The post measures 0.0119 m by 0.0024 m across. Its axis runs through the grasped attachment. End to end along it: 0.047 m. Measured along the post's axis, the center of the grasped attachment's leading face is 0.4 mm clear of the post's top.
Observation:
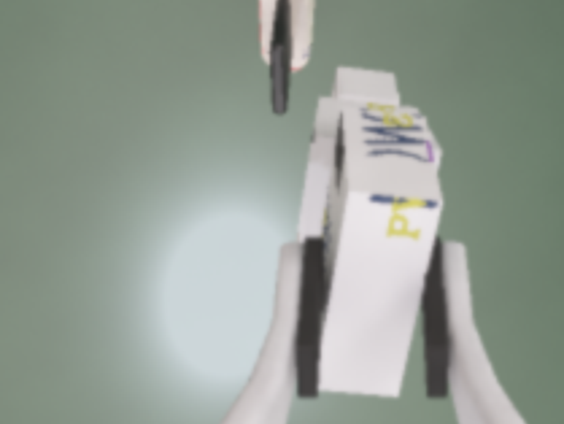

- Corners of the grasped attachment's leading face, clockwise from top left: (336, 65), (395, 72), (375, 176), (319, 170)
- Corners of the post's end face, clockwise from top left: (272, 50), (280, 50), (283, 112), (275, 112)
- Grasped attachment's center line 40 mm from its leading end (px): (371, 267)
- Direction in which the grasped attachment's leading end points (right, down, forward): [-0.06, -0.58, 0.81]
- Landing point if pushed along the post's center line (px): (356, 121)

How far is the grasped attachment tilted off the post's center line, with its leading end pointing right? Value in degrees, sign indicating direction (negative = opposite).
-2.7

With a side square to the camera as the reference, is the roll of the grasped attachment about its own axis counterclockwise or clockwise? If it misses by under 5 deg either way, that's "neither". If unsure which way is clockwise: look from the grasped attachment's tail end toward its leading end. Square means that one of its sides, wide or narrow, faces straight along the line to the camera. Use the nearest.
Clockwise

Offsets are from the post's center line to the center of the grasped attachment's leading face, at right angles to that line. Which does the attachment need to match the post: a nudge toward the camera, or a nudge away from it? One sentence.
It needs a nudge toward the camera.

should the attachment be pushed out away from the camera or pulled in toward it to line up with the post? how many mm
pulled in toward the camera, 6.0 mm

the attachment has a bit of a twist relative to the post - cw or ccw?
cw

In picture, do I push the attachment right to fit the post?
No

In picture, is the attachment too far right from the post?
Yes

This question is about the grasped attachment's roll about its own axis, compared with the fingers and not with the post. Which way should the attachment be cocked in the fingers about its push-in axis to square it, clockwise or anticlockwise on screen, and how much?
anticlockwise, 9.3°

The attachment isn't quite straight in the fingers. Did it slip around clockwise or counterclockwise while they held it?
It slipped around clockwise, 9.3 degrees.
